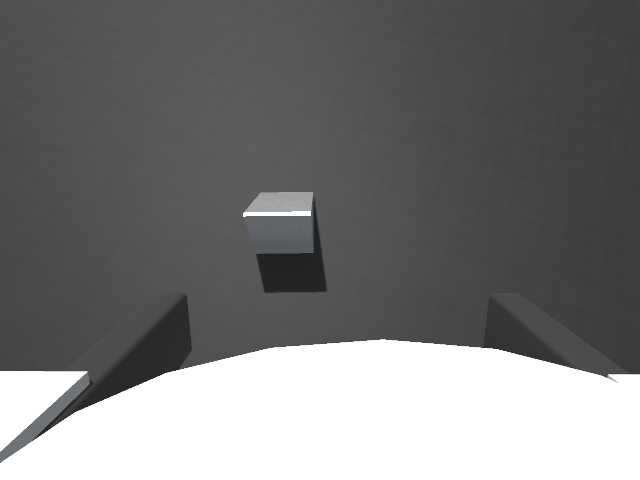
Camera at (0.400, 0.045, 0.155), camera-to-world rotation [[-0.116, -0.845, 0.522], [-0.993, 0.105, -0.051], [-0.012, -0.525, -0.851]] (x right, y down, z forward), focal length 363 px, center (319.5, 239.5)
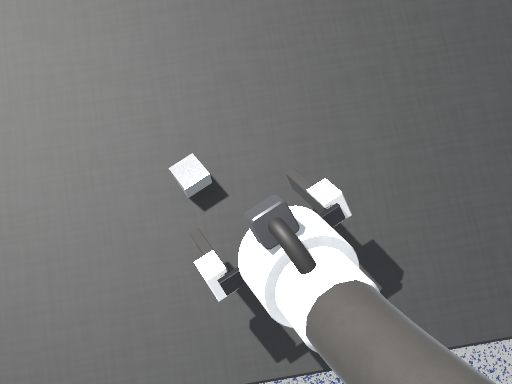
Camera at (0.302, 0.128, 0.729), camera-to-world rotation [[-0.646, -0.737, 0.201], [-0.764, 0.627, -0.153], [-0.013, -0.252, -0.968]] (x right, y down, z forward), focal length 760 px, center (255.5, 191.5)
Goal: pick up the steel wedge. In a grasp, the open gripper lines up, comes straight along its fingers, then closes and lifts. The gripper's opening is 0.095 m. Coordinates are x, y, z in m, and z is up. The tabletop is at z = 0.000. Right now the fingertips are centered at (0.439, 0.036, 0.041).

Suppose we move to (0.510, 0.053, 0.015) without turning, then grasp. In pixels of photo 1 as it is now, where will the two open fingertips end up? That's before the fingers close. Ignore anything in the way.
(183, 202) and (378, 202)

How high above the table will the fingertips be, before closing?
0.015 m

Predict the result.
It's held firmly, and lifts cleanly.

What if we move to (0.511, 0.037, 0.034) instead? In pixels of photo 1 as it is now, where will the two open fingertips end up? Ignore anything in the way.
(205, 172) and (418, 171)

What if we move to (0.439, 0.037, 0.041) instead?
(187, 321) and (480, 322)
